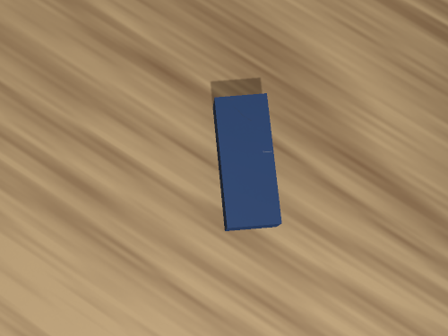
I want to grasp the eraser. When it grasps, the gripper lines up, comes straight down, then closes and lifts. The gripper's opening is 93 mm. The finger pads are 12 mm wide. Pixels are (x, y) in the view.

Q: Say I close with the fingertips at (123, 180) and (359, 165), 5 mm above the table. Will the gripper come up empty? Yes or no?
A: No
